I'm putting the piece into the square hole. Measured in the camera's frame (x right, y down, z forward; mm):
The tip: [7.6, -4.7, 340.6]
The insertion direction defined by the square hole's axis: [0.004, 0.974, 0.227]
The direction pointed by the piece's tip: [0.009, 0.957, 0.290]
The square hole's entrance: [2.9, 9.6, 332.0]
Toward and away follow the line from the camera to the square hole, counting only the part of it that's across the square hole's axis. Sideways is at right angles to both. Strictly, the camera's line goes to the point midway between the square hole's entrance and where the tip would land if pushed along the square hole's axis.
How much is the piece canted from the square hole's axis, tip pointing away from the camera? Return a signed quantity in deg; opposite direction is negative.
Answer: 3.7

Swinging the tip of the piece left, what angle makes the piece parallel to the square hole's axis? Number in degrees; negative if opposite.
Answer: 0.2

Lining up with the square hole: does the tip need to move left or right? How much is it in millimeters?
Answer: left, 5 mm

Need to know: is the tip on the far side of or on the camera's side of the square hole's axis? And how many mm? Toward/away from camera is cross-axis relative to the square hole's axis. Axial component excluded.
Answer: far side, 12 mm
